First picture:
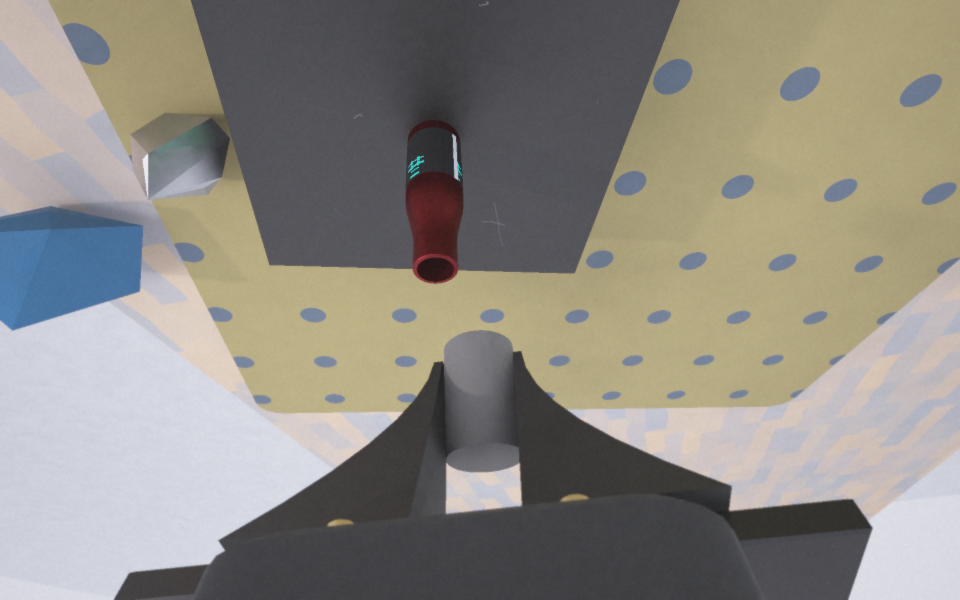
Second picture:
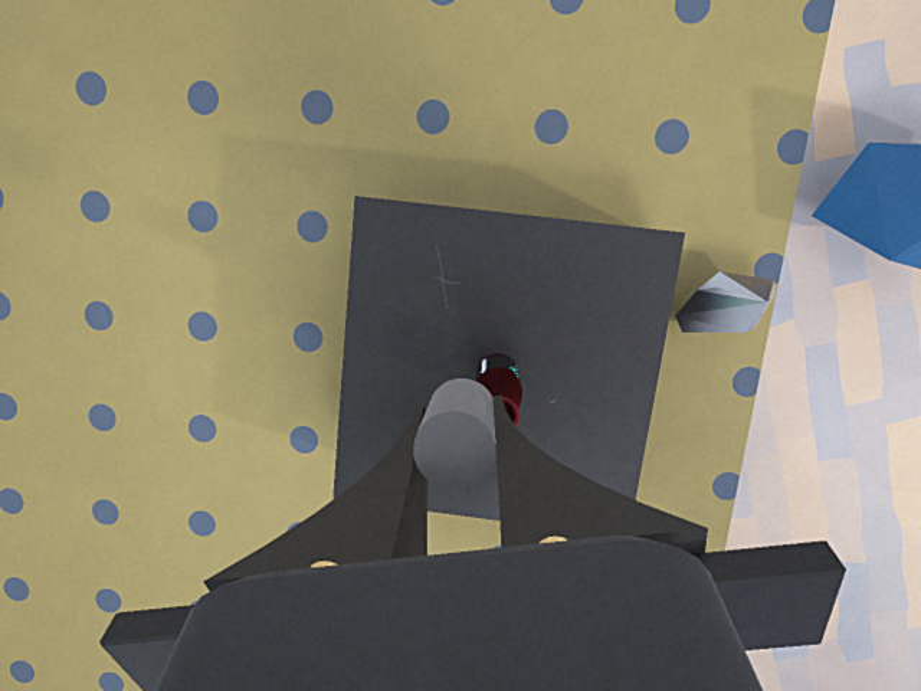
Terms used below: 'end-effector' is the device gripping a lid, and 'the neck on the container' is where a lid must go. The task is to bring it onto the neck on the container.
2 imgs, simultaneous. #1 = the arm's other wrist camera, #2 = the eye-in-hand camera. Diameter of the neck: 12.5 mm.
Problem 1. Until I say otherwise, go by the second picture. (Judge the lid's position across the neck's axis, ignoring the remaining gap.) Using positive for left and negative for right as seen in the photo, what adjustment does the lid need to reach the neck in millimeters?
-11 mm

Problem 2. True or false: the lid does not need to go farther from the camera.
False
